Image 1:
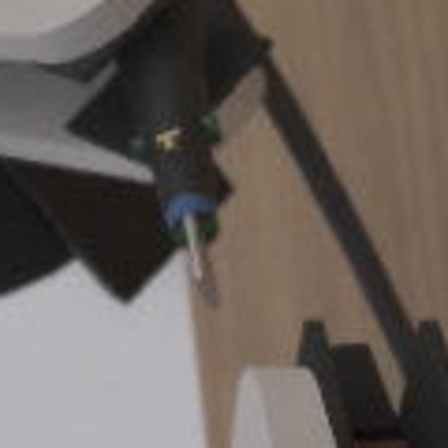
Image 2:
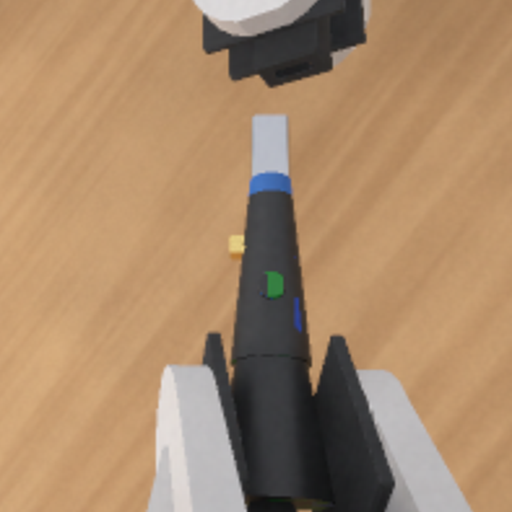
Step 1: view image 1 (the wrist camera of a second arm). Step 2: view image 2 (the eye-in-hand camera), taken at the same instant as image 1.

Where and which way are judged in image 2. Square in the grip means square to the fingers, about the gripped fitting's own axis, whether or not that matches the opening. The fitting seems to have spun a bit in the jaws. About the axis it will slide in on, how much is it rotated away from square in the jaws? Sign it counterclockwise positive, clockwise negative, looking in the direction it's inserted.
11°
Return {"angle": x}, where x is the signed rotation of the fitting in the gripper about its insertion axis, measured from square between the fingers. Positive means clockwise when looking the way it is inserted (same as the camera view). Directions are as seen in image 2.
{"angle": -11}
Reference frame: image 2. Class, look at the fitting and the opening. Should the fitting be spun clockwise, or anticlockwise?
anticlockwise
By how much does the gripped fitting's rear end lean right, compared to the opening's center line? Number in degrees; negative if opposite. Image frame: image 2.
-1
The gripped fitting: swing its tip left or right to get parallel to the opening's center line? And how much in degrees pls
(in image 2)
1° left
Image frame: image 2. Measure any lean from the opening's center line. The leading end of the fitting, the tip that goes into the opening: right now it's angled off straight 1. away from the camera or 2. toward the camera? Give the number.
2
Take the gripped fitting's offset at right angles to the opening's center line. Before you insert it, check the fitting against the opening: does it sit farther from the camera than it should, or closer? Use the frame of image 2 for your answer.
Closer
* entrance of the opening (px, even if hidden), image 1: (325, 382)
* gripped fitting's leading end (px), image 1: (207, 293)
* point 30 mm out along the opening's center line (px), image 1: (244, 145)
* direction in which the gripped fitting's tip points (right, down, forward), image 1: [0.04, 0.65, -0.76]
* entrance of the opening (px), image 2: (292, 70)
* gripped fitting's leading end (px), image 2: (270, 117)
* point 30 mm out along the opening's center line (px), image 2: (302, 312)
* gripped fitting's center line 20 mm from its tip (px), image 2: (270, 294)
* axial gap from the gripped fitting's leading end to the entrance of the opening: 10.0 mm
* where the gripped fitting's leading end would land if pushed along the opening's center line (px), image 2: (268, 40)
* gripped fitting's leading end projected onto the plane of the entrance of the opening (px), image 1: (232, 384)
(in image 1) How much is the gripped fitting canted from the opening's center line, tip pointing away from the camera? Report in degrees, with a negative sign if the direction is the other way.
1
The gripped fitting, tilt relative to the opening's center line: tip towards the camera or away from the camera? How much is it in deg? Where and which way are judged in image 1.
1° away
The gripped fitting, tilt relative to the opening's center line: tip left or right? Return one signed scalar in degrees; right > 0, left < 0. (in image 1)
-3
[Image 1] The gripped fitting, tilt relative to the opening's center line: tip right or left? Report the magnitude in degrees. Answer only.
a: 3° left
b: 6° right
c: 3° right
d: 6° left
a
